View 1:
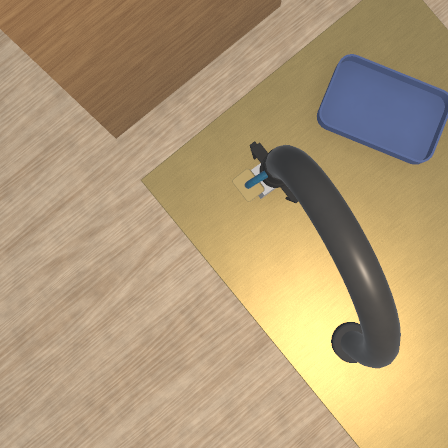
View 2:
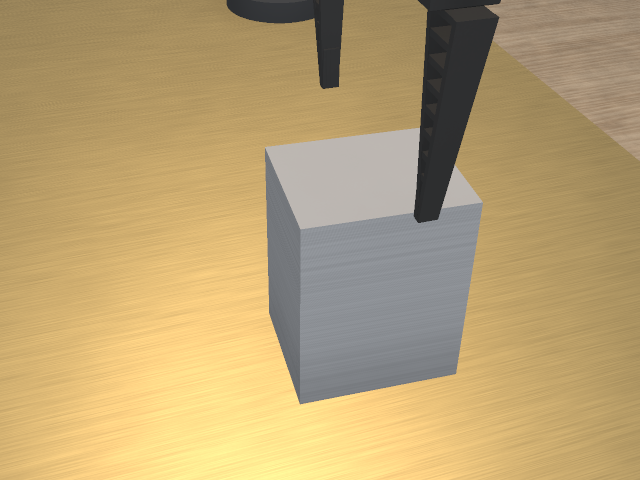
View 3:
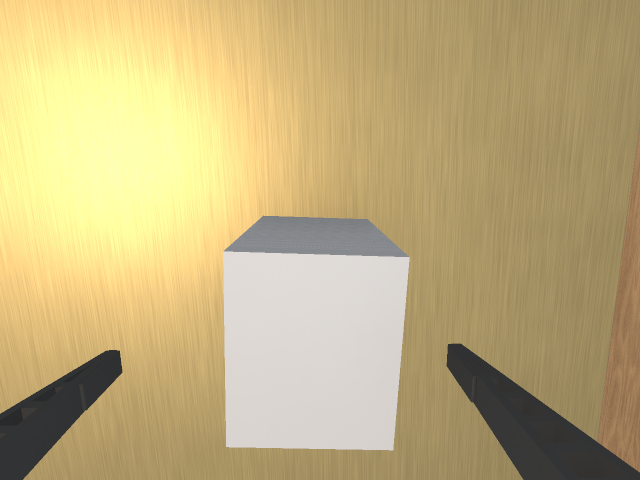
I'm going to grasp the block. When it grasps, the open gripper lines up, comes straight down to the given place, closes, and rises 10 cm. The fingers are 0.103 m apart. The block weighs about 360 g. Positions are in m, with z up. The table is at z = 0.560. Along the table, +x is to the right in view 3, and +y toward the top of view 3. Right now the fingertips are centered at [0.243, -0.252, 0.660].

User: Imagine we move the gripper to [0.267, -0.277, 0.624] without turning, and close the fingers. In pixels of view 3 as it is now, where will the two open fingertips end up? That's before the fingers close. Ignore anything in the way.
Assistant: [228, 369] and [467, 364]

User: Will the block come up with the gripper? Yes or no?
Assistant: Yes

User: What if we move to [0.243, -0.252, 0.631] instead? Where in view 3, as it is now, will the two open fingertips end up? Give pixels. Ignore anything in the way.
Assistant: [160, 323] and [420, 318]

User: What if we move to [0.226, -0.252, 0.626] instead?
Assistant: [124, 318] and [377, 313]

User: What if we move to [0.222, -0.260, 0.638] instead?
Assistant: [98, 348] and [370, 343]

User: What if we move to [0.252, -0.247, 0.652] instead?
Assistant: [161, 332] and [468, 327]

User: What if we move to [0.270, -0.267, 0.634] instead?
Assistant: [229, 360] and [488, 355]
